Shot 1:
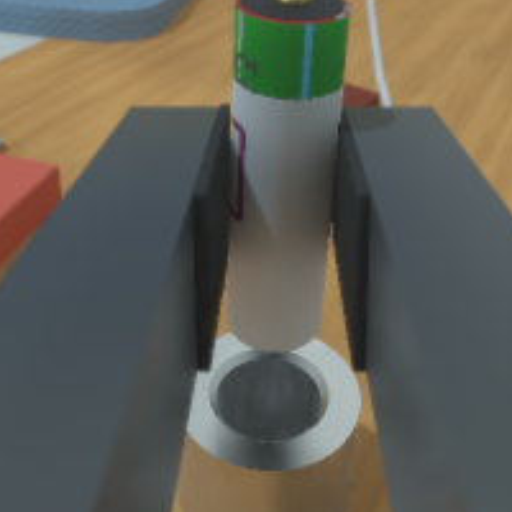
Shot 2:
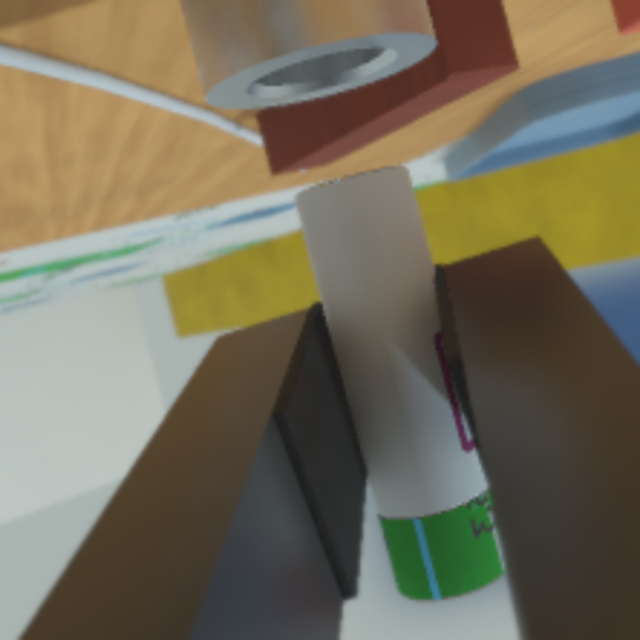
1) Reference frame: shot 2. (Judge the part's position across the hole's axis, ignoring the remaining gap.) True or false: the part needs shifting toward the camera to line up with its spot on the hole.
True

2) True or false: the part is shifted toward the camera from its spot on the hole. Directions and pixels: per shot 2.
False

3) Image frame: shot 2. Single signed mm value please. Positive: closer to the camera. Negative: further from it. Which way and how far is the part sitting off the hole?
-1.2
